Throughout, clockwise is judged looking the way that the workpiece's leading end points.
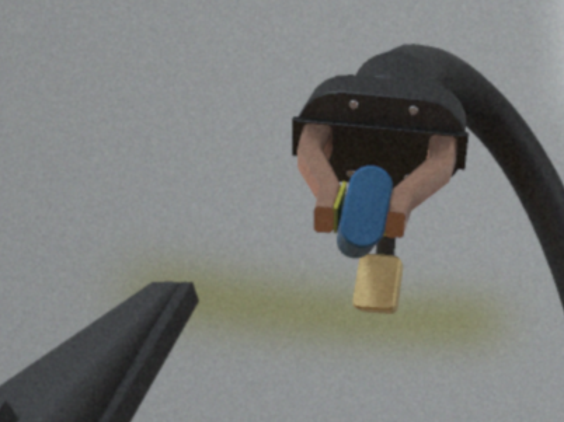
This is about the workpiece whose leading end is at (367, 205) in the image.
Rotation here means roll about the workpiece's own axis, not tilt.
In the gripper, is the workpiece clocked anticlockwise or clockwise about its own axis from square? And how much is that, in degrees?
anticlockwise, 4.5°

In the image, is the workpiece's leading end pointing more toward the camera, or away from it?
toward
